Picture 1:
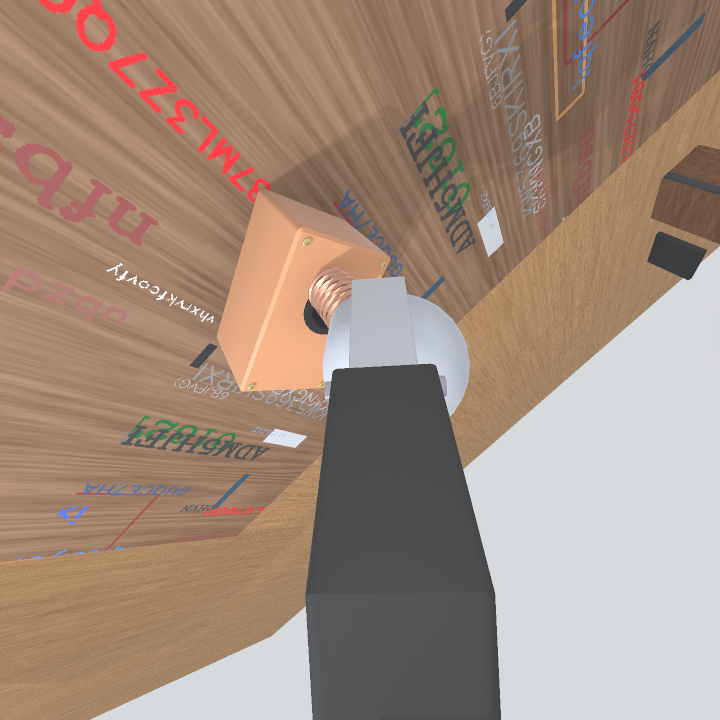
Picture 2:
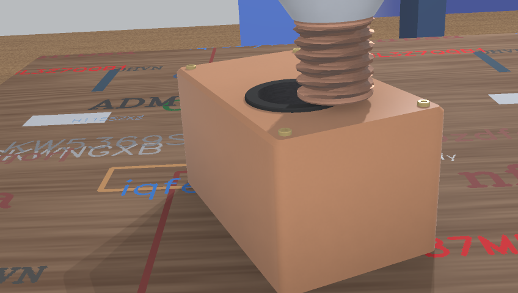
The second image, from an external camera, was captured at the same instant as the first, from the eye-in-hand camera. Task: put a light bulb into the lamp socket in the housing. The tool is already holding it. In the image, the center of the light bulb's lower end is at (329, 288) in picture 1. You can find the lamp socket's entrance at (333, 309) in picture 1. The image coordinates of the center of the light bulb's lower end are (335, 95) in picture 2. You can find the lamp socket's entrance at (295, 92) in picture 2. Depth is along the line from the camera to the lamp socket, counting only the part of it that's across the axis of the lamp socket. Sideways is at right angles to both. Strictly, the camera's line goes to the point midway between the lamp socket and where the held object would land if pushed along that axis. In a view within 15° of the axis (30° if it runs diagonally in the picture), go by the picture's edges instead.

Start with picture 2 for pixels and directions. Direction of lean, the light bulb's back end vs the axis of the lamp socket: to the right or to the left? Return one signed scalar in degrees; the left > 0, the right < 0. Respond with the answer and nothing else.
1
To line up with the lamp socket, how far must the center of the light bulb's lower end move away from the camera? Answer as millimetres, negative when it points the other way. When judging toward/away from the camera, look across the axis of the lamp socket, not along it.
6
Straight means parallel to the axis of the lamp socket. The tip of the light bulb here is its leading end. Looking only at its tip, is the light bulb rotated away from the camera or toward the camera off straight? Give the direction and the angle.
Toward the camera, 2°
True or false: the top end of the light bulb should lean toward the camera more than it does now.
True
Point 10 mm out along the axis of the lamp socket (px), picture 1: (342, 319)
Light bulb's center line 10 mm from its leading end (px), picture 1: (338, 299)
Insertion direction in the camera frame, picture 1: [-0.51, -0.64, 0.58]
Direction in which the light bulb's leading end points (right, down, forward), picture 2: [0.07, 0.94, 0.35]
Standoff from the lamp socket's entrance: 1 mm
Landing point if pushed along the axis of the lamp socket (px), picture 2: (335, 96)
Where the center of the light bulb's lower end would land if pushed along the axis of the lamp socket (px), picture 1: (329, 287)
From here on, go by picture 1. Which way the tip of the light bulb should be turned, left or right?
It should be turned to the left.
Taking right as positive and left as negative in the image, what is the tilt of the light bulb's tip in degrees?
2°
